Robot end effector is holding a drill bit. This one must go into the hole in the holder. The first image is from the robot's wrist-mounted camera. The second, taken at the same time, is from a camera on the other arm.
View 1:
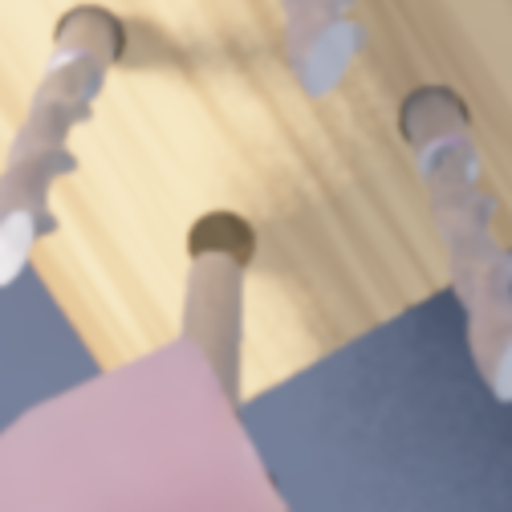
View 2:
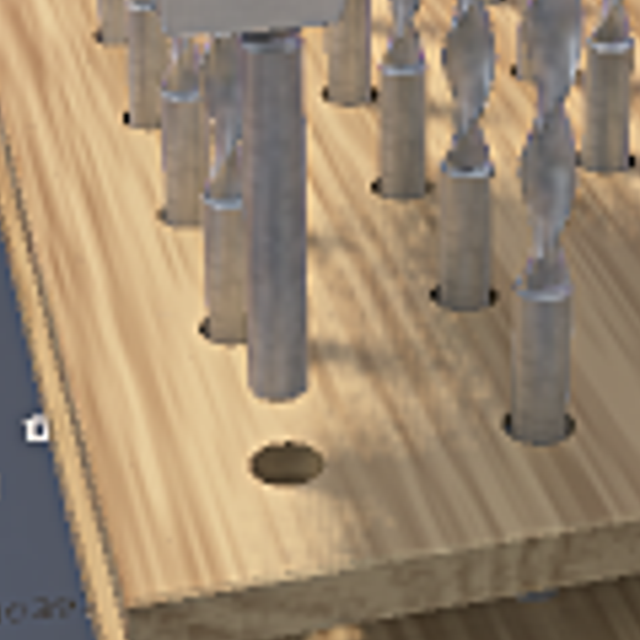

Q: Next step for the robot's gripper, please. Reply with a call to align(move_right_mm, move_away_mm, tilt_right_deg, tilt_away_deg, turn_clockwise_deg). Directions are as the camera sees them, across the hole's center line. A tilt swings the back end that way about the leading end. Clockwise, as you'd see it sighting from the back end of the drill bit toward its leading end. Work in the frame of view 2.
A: align(0.4, 0.1, 0, 0, 0)
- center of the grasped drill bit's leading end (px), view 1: [214, 276]
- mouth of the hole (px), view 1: [221, 242]
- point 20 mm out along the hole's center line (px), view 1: [215, 355]
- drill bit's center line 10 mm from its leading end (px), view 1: [211, 333]
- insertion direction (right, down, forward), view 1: [0.00, -0.18, 0.98]
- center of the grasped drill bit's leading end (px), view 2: [278, 389]
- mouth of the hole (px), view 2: [286, 464]
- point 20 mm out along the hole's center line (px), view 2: [280, 202]
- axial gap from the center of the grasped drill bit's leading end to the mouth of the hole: 6.1 mm
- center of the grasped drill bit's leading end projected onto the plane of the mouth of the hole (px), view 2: [280, 465]
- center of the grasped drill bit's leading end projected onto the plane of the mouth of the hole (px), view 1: [216, 246]
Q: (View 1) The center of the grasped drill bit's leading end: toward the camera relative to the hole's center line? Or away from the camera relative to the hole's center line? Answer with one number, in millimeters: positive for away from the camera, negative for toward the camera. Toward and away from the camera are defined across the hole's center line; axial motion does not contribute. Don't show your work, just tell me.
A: 0.3
